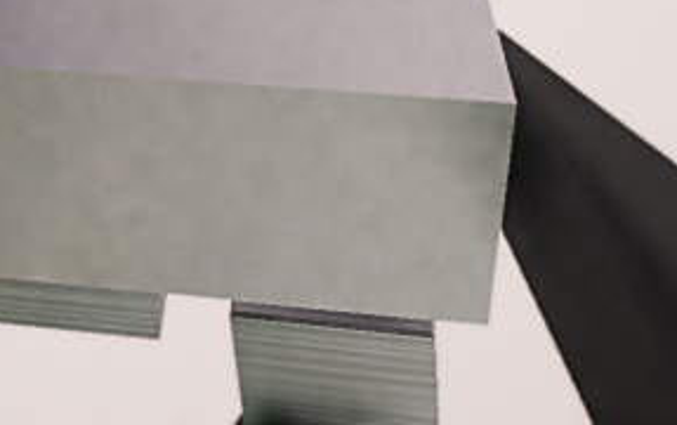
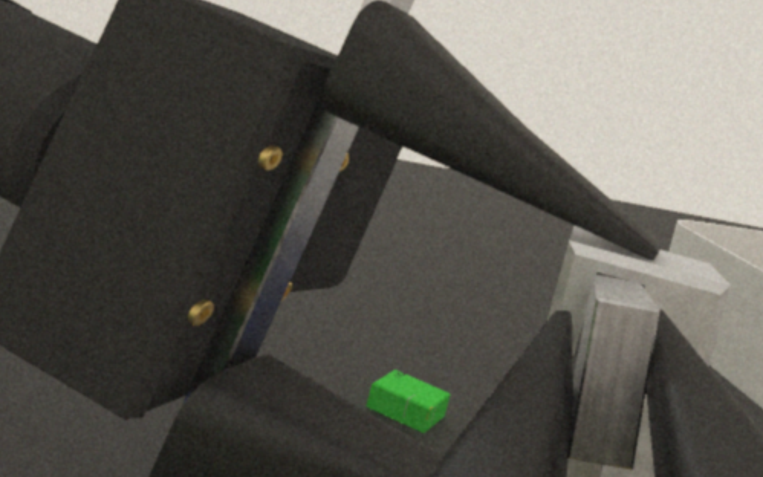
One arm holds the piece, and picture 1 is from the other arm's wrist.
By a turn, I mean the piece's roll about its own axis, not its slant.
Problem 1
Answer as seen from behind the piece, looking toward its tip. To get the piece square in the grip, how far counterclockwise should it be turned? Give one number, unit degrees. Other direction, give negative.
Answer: 11.2

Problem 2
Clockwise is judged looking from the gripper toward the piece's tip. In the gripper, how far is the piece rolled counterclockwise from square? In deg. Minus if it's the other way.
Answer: -11.2
